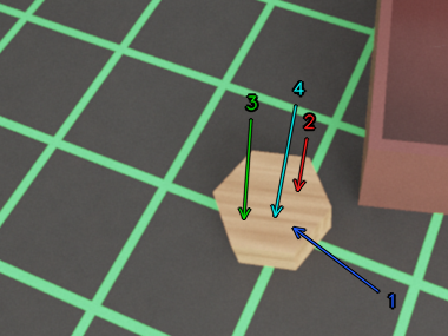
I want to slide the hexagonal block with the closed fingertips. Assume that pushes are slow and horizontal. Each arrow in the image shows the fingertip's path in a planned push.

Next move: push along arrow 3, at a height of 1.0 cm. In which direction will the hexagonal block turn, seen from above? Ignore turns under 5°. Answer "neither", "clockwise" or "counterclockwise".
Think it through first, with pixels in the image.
The push goes from [251, 119] to [243, 218].
In the image, it goes mostly down.
The center of mass is at [274, 210].
The push's line passes left of the center of mass.
Pushing down, left of the center of mass, turns it counterclockwise.
Answer: counterclockwise
